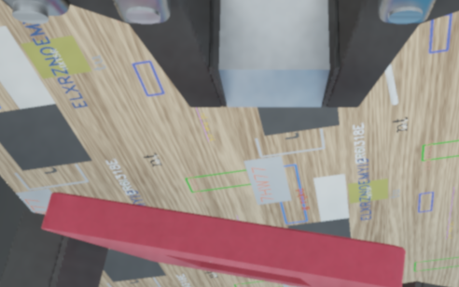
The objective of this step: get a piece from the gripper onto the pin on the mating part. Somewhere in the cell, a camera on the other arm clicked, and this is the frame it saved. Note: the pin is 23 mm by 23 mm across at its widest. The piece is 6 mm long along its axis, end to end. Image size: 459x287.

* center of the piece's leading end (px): (249, 241)
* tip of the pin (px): (274, 89)
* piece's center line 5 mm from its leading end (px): (244, 267)
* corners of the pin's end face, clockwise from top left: (218, 69), (329, 69), (320, 106), (227, 106)
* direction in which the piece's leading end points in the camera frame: [0.17, -0.95, 0.27]
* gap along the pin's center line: 35.1 mm
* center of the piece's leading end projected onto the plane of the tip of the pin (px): (251, 70)

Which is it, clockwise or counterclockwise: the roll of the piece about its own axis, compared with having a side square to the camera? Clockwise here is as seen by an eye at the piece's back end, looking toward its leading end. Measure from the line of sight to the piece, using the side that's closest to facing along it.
counterclockwise

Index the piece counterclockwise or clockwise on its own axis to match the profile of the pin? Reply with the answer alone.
clockwise

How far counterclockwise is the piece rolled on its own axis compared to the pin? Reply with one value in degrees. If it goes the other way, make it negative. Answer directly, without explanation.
8.3

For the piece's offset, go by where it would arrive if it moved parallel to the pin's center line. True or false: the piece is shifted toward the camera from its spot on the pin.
True

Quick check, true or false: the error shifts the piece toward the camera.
True
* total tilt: 10.0°
